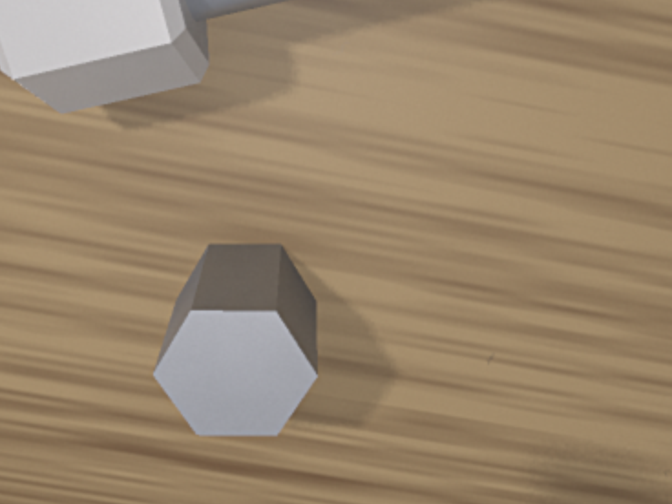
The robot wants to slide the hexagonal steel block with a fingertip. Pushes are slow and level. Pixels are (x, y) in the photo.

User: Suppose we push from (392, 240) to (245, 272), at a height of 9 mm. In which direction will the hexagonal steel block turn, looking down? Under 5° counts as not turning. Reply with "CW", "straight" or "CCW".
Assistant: CCW
